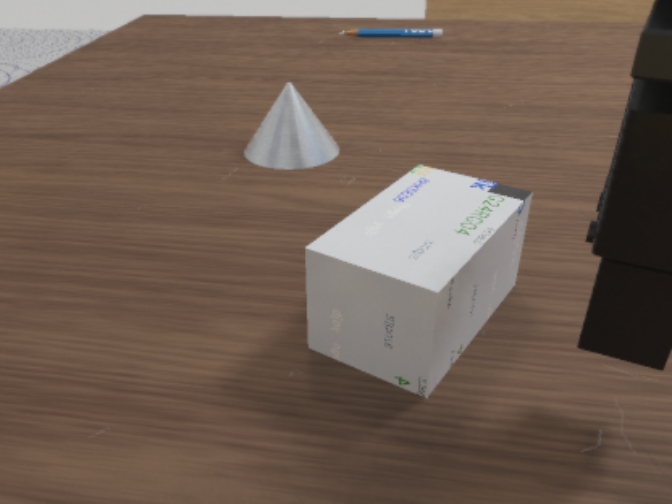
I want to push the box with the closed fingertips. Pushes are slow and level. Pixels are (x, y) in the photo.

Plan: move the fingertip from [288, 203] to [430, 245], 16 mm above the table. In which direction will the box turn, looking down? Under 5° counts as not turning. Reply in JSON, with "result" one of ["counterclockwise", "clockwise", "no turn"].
{"result": "clockwise"}
